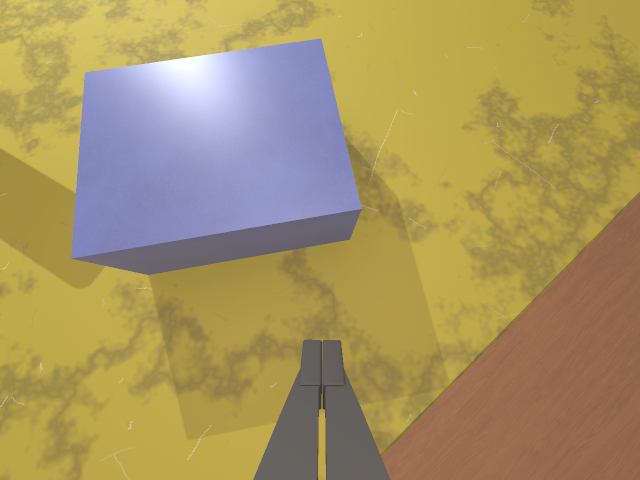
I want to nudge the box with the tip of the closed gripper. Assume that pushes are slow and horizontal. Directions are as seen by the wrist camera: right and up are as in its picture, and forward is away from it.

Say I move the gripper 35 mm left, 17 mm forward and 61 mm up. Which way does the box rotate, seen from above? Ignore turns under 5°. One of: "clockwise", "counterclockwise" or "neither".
neither

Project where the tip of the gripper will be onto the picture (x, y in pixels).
(251, 211)

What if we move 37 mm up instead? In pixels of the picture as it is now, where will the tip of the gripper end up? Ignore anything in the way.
(322, 264)

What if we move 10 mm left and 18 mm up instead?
(298, 308)

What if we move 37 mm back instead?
(323, 406)

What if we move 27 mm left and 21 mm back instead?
(245, 376)

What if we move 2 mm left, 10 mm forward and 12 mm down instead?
(318, 366)
